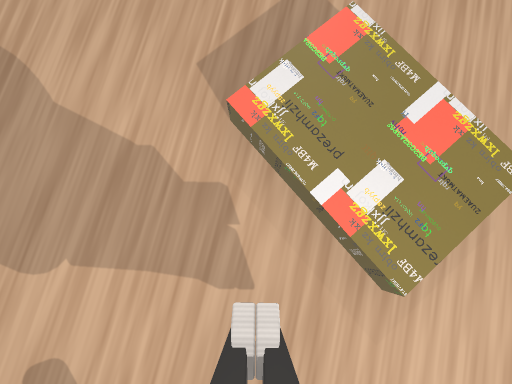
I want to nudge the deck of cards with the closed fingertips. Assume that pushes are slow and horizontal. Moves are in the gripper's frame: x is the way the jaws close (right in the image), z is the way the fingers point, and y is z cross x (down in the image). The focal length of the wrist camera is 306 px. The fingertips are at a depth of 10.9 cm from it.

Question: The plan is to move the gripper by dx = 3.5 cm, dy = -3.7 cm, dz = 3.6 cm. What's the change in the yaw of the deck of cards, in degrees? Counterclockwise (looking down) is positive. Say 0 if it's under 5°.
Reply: 0
